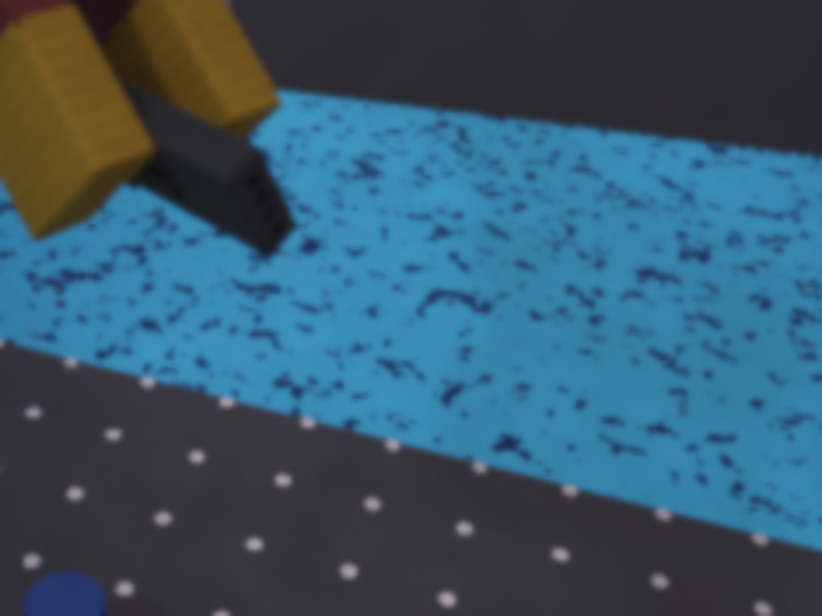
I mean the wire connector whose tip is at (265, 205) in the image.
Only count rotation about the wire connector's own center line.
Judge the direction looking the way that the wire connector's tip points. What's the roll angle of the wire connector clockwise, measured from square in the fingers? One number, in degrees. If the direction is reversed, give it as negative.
29
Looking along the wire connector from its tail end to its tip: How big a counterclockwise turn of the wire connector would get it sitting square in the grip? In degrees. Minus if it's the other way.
29
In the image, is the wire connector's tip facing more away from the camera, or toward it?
toward
